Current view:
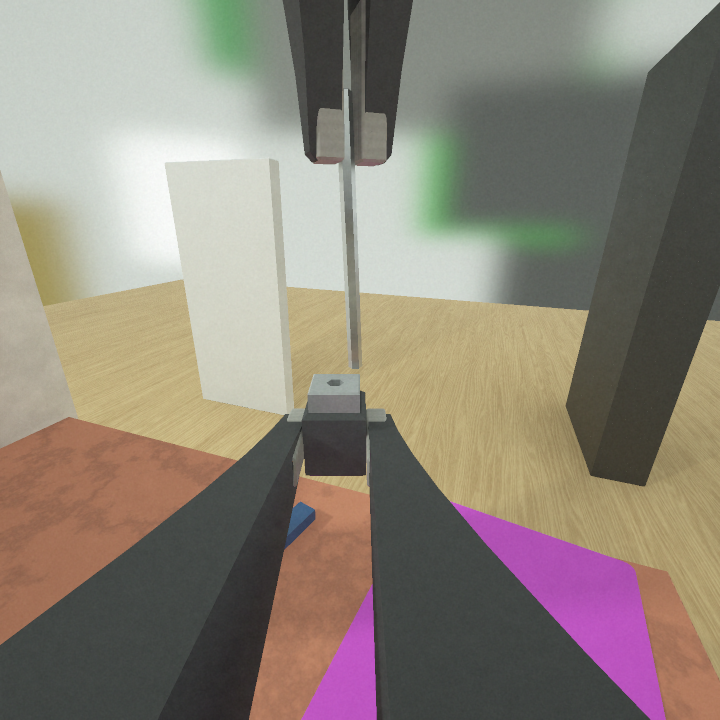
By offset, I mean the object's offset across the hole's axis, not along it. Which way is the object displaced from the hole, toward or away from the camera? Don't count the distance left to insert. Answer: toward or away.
away
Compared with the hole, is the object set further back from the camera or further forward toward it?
Further back
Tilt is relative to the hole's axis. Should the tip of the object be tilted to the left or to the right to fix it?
The tip should be tilted to the left.
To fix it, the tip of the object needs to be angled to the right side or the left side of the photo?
It needs to be angled to the left side.
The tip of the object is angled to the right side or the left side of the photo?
It is angled to the right side.
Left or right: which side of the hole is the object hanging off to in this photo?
right
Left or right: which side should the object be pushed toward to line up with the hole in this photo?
left
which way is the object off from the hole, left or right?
right
